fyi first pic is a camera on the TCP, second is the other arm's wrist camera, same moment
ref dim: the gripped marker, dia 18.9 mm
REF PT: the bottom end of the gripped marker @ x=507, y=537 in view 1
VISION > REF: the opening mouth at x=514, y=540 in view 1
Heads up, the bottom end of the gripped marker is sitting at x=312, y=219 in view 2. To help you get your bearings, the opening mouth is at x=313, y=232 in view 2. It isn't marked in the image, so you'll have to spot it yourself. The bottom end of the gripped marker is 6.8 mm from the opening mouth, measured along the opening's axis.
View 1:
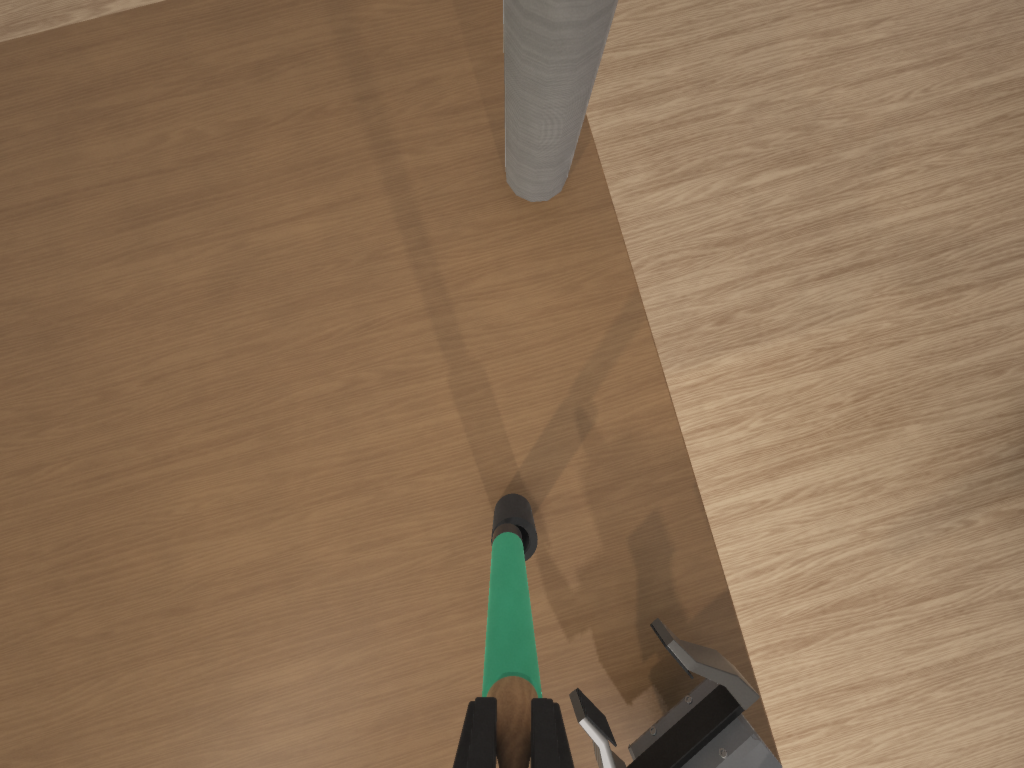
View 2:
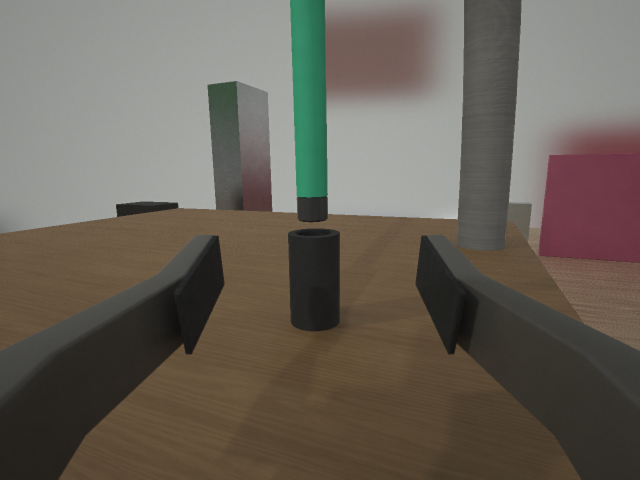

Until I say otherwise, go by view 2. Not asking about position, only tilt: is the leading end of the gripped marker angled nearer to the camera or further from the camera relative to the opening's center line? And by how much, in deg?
further, 2°
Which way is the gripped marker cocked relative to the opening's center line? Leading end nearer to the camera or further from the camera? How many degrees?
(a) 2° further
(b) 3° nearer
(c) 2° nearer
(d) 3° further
a
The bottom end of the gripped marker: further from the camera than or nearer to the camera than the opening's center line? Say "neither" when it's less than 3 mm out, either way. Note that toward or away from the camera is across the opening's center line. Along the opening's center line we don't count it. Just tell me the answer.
further
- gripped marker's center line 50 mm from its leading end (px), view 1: x=508, y=579
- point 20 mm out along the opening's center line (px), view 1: x=515, y=553
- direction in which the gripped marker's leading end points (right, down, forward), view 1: [-0.03, 0.01, 1.00]
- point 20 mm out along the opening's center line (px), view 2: x=313, y=199
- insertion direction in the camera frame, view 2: [0.01, 0.98, 0.20]
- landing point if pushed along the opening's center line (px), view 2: x=312, y=230
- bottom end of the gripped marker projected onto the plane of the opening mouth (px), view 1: x=507, y=533
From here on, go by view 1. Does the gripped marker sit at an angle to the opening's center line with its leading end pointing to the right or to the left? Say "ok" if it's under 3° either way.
ok
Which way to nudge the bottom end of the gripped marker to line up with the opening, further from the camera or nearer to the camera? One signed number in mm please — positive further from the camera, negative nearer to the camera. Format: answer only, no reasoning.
4.9
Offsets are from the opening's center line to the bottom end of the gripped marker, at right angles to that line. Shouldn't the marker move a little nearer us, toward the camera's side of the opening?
No
